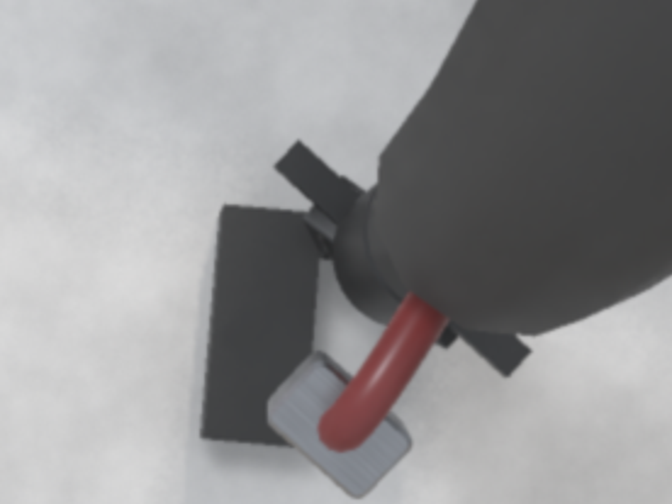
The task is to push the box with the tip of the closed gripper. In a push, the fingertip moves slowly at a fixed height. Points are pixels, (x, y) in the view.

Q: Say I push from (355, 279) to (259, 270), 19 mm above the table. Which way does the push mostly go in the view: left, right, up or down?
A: left

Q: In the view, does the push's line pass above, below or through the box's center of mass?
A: Above it

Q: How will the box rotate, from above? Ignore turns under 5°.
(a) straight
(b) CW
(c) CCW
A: c
